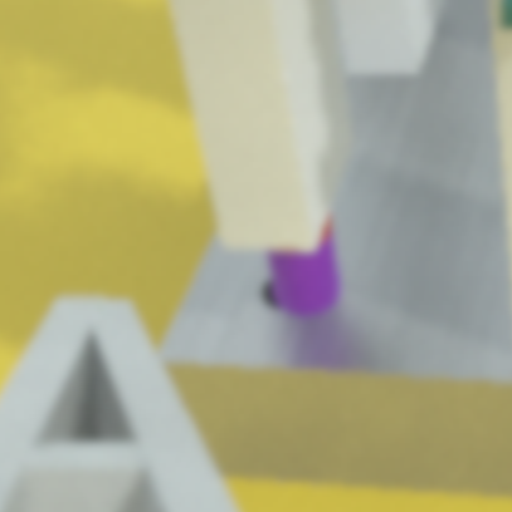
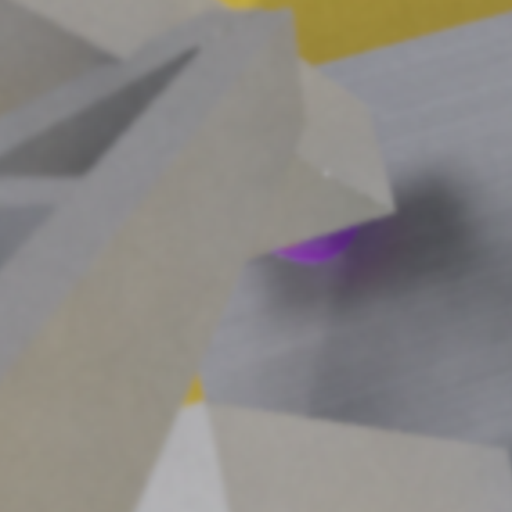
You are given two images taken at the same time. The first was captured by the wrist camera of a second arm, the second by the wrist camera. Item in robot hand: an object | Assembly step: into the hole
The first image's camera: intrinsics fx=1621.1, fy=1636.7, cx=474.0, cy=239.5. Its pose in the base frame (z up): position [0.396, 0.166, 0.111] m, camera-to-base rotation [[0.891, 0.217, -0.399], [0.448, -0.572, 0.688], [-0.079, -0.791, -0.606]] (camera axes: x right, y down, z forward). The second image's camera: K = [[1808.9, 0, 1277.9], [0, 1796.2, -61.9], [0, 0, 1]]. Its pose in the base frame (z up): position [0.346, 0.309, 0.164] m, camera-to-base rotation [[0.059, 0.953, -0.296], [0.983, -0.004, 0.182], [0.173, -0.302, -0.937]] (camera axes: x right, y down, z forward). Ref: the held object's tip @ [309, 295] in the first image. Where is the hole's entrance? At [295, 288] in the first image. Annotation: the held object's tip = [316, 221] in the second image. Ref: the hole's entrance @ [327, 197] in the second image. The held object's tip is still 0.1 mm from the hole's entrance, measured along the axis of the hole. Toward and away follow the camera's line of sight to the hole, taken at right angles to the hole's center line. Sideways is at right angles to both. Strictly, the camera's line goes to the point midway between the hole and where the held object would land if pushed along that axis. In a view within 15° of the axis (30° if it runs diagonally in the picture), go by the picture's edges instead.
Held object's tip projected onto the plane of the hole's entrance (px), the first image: [309, 296]
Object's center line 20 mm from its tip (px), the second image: [217, 175]
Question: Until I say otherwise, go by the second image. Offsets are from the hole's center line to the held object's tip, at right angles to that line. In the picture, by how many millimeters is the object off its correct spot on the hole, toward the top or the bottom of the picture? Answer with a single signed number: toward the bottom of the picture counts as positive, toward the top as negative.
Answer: +1.9 mm
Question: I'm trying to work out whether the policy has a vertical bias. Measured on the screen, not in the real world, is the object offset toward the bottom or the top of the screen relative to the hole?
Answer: Bottom
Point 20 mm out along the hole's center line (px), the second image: [231, 147]
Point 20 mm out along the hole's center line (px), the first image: [262, 112]
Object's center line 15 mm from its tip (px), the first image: [285, 165]
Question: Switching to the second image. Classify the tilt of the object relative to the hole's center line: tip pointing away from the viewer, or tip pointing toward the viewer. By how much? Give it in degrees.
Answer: 0°
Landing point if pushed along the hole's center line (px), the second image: [316, 221]
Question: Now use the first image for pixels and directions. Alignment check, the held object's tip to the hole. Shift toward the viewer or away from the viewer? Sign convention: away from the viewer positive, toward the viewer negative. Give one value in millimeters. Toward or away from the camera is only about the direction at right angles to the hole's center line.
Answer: +1.6
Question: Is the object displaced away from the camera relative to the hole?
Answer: No
